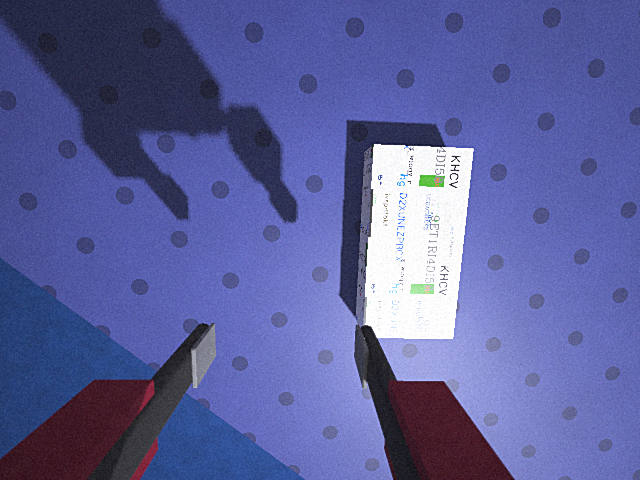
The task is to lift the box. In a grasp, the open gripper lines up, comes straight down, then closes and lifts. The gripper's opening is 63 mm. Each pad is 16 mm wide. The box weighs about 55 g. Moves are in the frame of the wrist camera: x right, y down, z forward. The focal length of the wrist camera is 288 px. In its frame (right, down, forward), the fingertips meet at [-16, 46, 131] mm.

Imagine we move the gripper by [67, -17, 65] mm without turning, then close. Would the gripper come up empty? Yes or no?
Yes

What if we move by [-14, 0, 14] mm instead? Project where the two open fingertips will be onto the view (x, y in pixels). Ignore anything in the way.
[197, 330] and [323, 331]

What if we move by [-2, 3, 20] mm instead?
[225, 331] and [346, 332]
